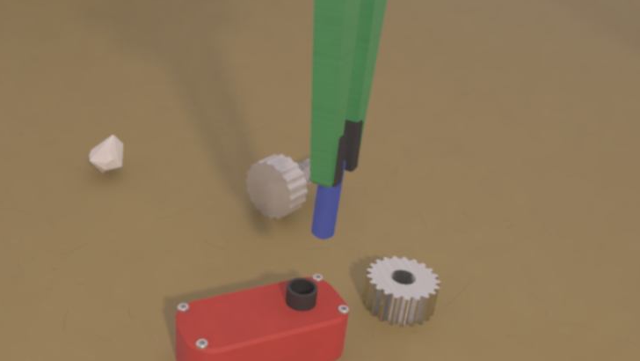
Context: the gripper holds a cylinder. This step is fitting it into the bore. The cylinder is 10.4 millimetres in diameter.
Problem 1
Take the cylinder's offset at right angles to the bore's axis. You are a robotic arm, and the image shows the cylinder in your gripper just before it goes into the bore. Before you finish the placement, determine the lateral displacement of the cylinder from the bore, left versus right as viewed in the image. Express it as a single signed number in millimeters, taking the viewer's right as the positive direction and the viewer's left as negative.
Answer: +6.3 mm
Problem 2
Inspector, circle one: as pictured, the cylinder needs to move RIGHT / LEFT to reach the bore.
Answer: Left
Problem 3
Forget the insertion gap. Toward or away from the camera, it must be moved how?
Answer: Away from the camera
